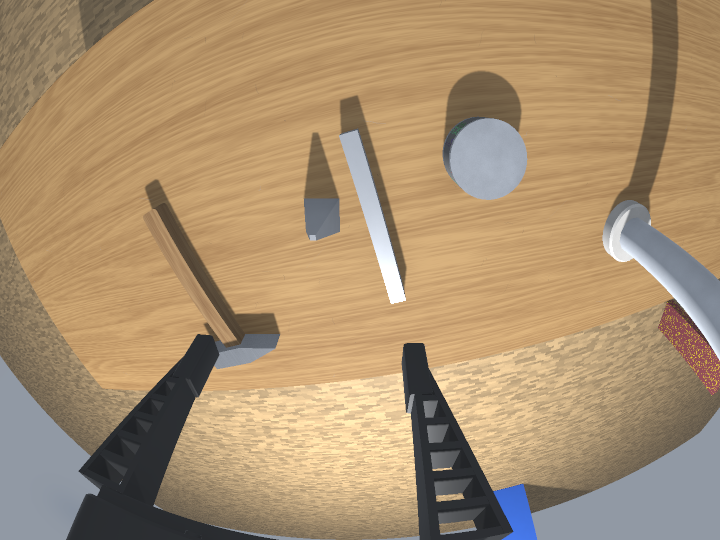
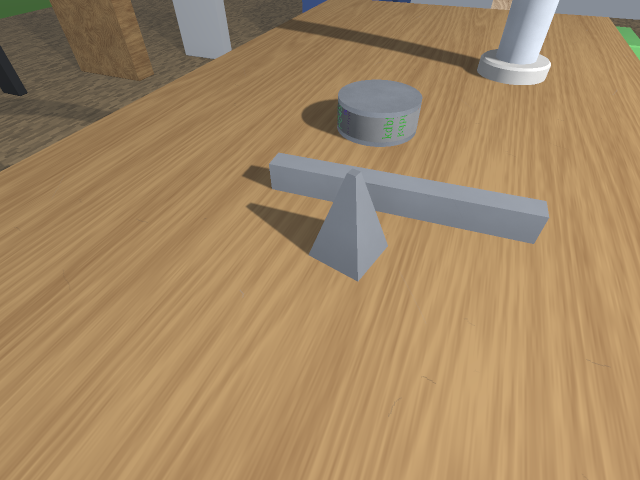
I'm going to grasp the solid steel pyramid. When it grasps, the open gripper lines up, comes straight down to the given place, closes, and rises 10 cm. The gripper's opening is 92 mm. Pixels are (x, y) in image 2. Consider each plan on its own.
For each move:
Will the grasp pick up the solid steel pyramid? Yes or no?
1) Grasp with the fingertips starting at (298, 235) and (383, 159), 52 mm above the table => Yes
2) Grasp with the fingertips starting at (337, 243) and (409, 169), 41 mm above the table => Yes
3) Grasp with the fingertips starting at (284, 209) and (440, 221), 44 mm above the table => No
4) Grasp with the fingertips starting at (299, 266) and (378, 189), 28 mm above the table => Yes
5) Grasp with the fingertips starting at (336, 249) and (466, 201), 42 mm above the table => No
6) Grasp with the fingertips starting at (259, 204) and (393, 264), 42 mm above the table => No
